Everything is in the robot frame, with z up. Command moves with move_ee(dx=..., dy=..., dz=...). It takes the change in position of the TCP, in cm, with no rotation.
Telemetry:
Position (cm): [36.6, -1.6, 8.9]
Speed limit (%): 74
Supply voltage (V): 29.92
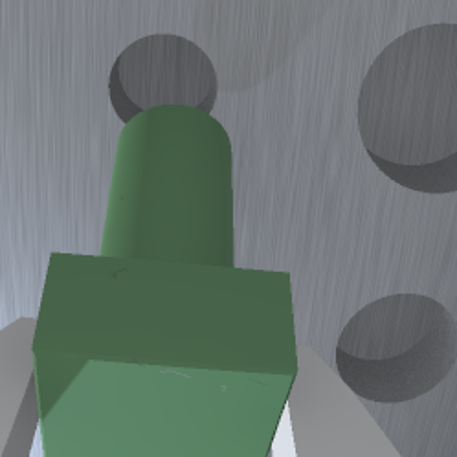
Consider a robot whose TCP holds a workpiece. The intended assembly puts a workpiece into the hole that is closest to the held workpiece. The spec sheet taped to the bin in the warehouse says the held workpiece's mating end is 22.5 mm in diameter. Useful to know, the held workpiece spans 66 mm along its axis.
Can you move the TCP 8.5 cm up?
move_ee(dx=0.0, dy=0.0, dz=8.5)
